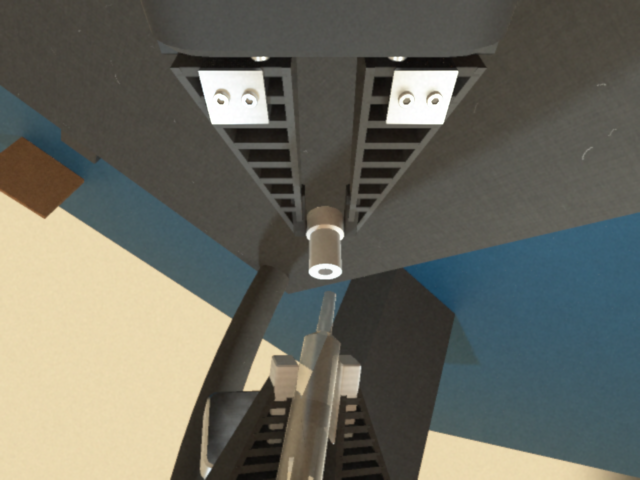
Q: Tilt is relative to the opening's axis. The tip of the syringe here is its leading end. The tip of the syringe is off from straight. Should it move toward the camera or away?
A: toward
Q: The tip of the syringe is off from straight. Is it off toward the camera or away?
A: away
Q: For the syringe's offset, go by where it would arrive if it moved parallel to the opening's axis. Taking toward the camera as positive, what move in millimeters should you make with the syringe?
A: -4.0 mm
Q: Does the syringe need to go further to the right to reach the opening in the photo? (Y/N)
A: N
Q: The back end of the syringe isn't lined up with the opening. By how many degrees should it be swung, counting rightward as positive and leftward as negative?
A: +9°
